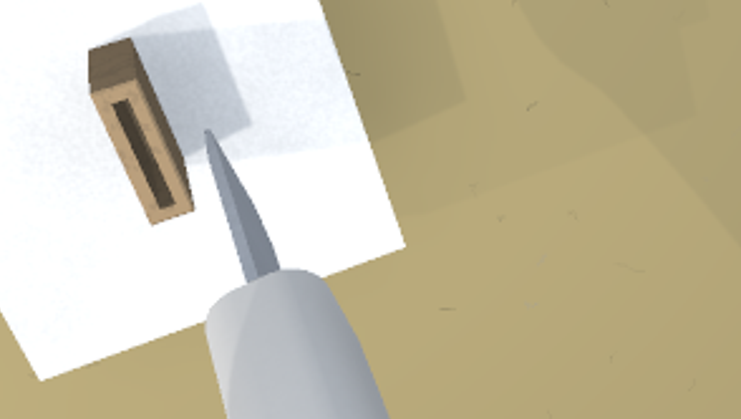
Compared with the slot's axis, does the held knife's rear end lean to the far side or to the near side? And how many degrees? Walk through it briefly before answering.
If it were straight, the held knife would be seen about 20° from end-on
It's seen about 32° from end-on
Its rear end leans 32 - 20 = 12° to the far side, so its leading end points to the near side
So: 12° to the far side

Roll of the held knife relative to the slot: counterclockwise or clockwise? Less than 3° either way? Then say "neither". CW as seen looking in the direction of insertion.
Counterclockwise

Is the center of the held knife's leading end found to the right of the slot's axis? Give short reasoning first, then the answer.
Leading end at [230, 169], slot at [144, 155]
Gap along the axis ≈ 17.0 mm
Pushed straight in, it lands at [217, 127]
Its miss has a component of 77.6 px right
Scale that way ≈ 7.87 px/mm
Offset = 77.6 / 7.87 = 9.9 mm
So: Yes

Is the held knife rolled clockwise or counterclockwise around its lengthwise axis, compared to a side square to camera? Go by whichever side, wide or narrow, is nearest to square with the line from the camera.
Counterclockwise

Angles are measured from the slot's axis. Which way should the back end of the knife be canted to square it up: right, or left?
It should be canted left.

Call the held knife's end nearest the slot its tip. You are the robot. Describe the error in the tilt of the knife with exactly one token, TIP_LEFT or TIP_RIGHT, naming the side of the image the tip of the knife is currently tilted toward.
TIP_LEFT

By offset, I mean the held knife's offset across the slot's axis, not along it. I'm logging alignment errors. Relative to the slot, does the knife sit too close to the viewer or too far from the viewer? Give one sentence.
It sits too close to the viewer.

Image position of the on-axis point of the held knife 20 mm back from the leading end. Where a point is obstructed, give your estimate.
[260, 259]

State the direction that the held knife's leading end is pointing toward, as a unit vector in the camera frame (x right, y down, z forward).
[-0.43, -0.58, 0.69]
